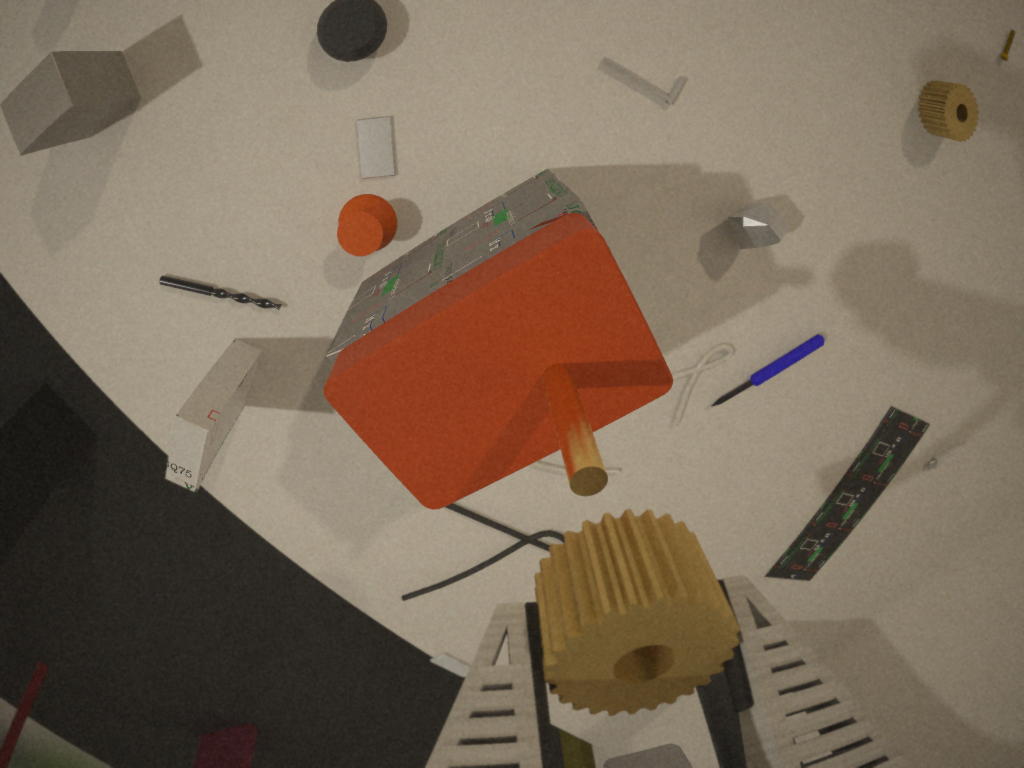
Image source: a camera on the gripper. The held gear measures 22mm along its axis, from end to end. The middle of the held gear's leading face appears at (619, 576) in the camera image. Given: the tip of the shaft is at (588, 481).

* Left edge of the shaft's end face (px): (570, 487)
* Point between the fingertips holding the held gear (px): (625, 596)
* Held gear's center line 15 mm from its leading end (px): (636, 632)
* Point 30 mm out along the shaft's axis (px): (616, 576)
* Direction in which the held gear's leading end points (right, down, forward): [-0.05, -0.41, 0.91]
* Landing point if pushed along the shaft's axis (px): (590, 478)
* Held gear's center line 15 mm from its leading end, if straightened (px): (637, 637)
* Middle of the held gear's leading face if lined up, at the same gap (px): (617, 579)
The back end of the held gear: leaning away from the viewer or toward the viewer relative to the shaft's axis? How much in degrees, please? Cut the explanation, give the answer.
Toward, 6 degrees
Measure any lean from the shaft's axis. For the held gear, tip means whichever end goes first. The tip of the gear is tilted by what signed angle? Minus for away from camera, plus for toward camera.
-6°
